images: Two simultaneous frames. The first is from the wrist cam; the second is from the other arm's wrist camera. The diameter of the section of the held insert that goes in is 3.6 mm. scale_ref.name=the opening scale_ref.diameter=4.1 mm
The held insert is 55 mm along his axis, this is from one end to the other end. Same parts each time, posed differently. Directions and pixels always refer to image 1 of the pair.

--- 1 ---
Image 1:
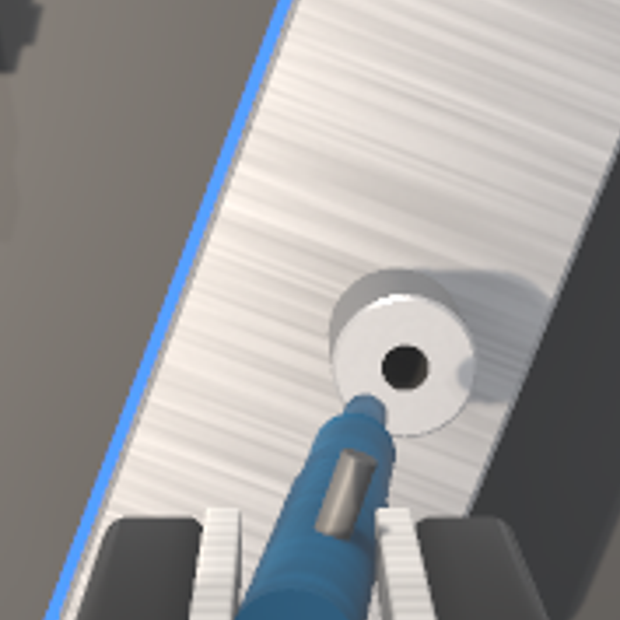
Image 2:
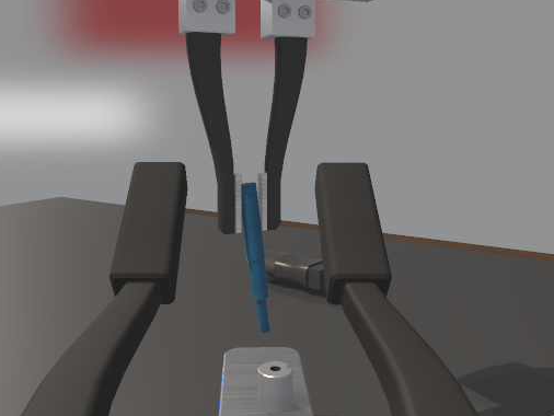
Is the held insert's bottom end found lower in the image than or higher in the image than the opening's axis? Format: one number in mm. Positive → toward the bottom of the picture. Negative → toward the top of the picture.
0
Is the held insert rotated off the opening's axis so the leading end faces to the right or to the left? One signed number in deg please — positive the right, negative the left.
+6
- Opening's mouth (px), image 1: x=405, y=368
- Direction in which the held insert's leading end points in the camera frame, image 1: [0.11, -0.09, 0.99]

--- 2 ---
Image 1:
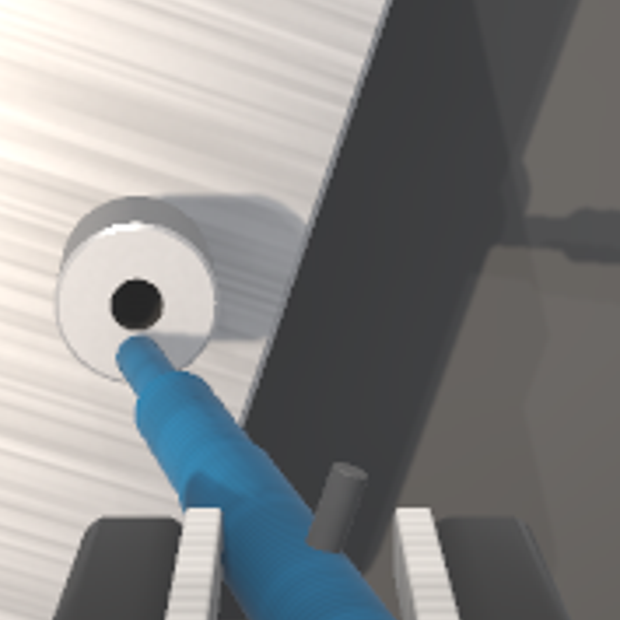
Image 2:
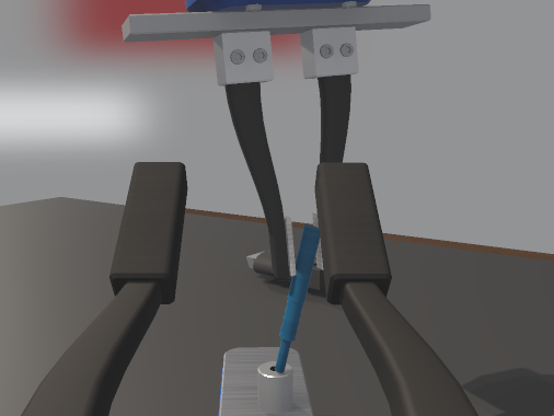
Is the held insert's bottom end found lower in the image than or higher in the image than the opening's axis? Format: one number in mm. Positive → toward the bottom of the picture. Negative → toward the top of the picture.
+4
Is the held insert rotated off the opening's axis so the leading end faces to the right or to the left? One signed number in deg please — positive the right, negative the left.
-12
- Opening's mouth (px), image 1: x=136, y=305
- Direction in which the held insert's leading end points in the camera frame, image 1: [-0.29, -0.23, 0.93]

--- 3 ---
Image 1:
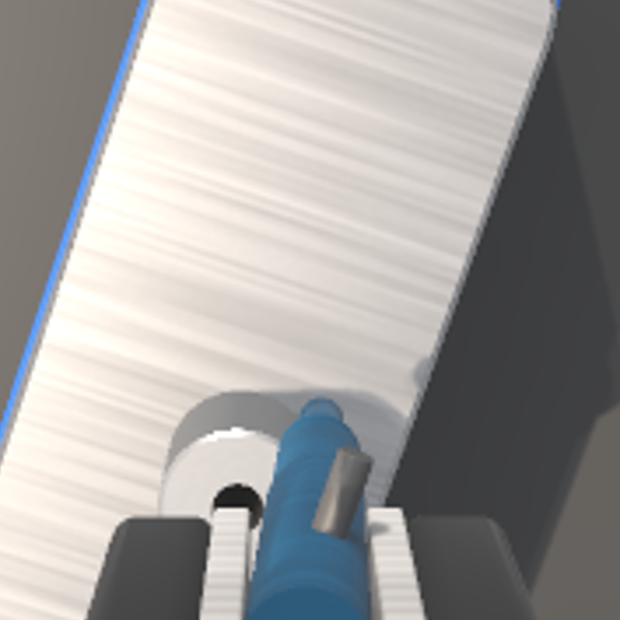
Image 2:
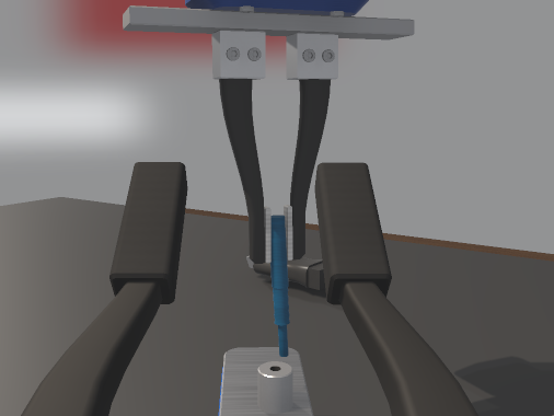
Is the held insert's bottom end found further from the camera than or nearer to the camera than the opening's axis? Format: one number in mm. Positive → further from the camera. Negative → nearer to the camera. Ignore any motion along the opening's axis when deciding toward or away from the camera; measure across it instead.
-8
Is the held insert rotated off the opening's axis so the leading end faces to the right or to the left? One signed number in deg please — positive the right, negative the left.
+2
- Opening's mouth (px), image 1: x=237, y=509
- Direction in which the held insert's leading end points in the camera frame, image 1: [0.03, -0.09, 1.00]

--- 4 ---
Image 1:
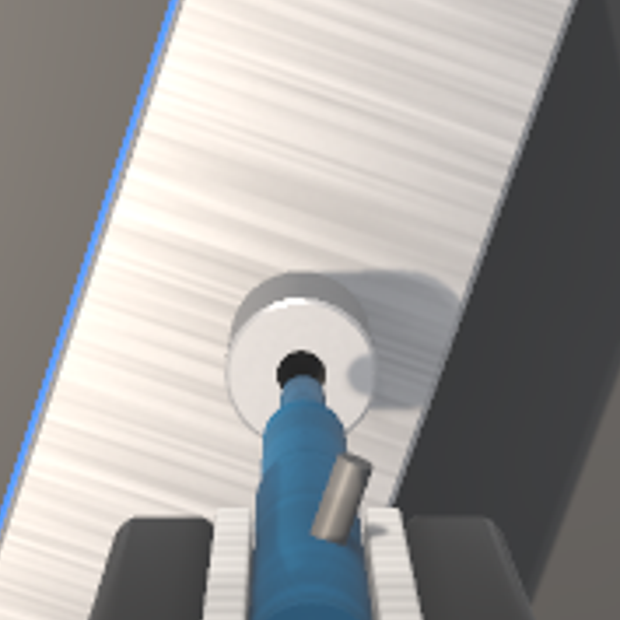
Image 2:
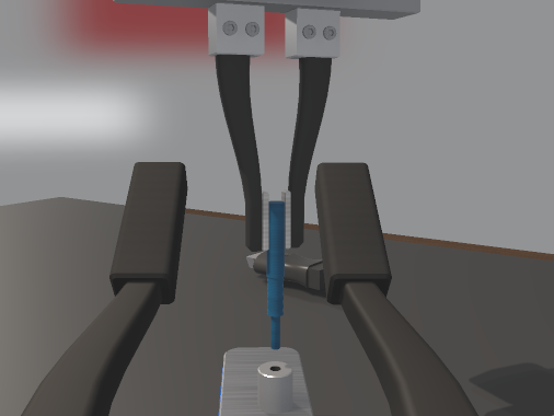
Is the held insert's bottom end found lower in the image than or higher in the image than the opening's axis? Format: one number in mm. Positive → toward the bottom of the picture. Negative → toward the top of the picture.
0
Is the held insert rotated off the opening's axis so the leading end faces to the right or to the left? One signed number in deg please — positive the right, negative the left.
0
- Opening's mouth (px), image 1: x=301, y=375
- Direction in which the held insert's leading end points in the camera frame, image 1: [0.00, -0.13, 0.99]

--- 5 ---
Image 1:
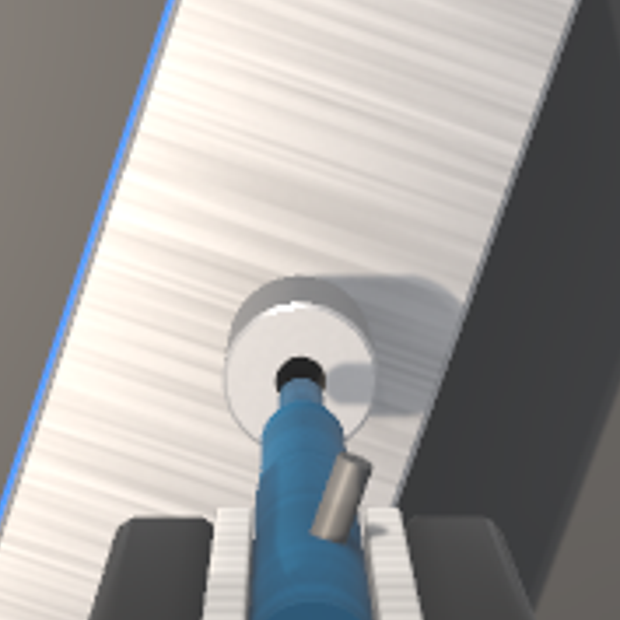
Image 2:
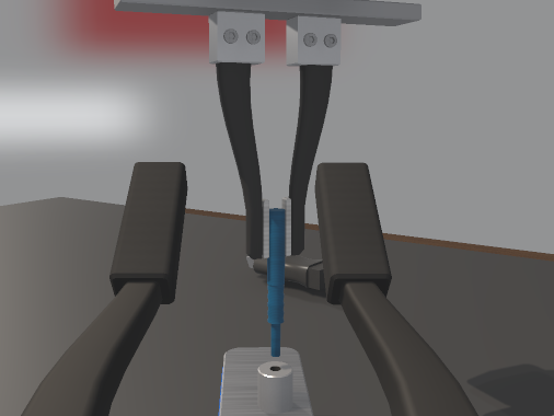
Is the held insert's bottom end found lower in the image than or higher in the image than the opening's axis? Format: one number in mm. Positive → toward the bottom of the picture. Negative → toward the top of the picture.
0
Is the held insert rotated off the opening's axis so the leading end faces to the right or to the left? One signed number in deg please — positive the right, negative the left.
0
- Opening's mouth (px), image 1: x=300, y=381
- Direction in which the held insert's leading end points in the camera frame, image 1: [0.00, -0.13, 0.99]

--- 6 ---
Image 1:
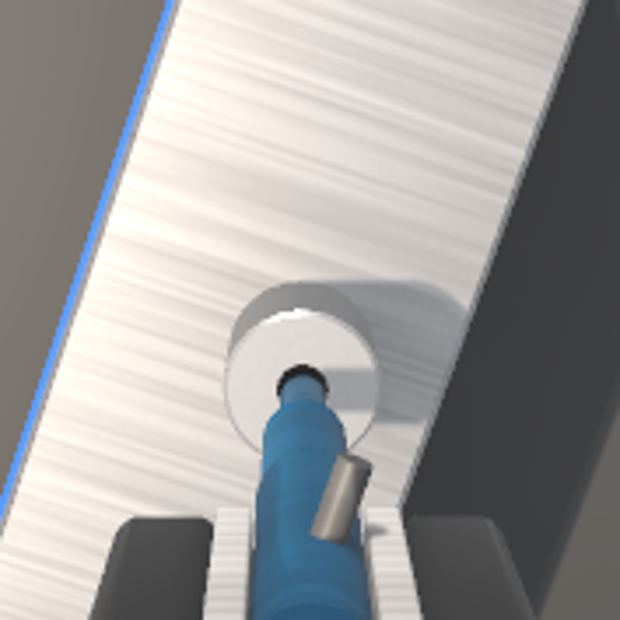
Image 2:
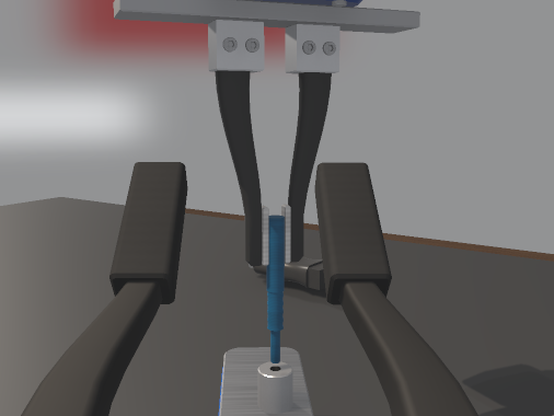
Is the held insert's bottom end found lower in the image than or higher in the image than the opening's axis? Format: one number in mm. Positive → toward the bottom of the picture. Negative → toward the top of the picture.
0
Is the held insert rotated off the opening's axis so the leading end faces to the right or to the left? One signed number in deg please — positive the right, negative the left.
0
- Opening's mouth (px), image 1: x=302, y=389
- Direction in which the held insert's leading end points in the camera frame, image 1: [0.00, -0.13, 0.99]
